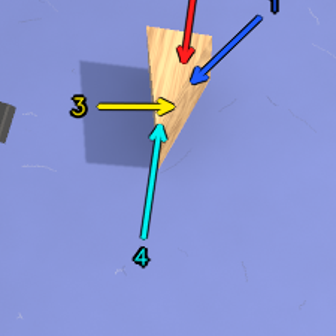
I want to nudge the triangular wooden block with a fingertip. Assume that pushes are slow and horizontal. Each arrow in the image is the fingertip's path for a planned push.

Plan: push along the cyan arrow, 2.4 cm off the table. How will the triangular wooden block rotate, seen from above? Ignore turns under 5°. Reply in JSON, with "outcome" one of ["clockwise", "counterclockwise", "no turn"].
{"outcome": "no turn"}
